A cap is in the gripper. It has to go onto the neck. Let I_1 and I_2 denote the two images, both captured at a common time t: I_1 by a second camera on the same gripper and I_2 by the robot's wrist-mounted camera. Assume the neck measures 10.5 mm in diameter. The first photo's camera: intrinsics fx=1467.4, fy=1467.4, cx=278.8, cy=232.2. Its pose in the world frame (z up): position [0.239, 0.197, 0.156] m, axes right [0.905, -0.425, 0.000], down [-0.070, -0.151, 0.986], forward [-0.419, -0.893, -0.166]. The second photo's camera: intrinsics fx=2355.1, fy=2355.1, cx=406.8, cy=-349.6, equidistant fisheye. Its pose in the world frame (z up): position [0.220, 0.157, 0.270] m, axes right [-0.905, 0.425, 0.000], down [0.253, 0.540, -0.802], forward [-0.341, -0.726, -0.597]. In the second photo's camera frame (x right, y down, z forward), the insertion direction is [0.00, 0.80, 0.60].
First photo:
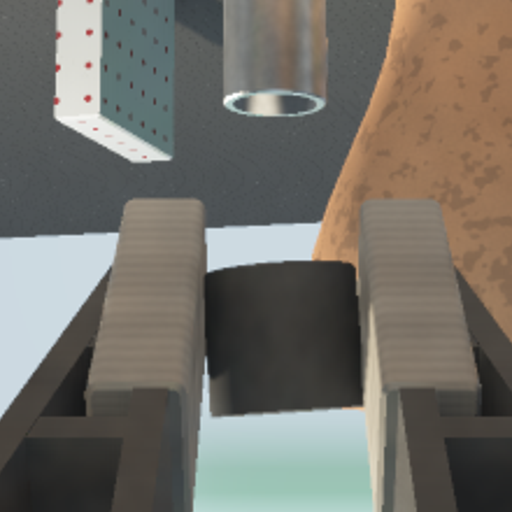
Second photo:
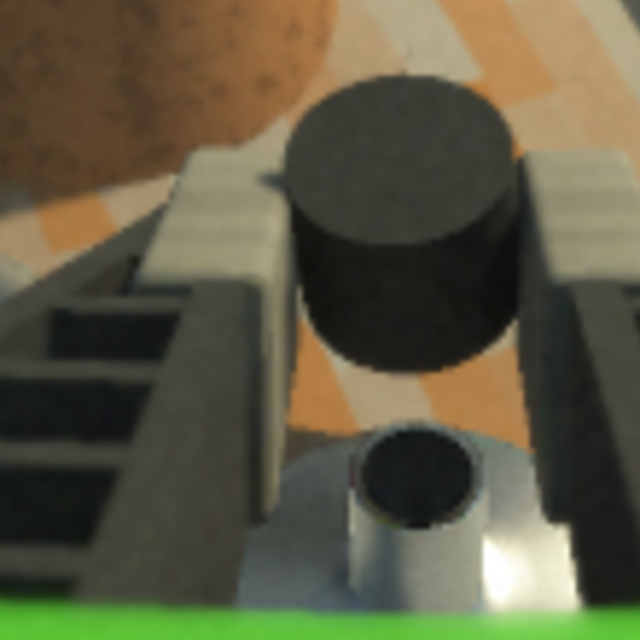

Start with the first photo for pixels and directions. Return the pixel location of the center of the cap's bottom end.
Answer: (278, 270)

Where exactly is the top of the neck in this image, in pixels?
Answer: (275, 104)

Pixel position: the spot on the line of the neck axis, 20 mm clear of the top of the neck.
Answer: (274, 301)

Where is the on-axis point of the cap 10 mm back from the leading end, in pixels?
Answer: (285, 367)

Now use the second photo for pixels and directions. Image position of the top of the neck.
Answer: (417, 473)

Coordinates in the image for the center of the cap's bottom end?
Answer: (413, 291)

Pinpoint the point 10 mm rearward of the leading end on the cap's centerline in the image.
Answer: (403, 200)

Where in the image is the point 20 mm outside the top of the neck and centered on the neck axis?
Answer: (418, 317)

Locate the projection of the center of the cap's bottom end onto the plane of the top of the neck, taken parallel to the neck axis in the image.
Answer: (412, 417)

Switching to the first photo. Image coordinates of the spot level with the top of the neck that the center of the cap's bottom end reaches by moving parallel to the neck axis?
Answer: (278, 117)

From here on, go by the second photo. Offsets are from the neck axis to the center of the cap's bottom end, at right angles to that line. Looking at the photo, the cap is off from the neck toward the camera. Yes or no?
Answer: No

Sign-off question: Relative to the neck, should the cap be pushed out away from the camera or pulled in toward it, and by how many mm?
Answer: In toward the camera, 5 mm

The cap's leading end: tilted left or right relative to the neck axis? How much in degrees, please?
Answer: right, 4°

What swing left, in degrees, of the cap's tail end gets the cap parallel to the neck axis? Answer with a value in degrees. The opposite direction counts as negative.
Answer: -4

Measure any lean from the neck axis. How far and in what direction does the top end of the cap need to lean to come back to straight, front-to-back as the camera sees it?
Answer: 2° toward the camera

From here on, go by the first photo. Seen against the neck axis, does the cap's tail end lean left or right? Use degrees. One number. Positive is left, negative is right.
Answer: -4

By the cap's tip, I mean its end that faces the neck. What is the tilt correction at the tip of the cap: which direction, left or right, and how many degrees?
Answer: Right, 4°

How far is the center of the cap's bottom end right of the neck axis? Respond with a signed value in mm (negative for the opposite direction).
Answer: 0

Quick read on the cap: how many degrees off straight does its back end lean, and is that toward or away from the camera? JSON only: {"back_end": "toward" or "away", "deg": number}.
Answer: {"back_end": "away", "deg": 2}
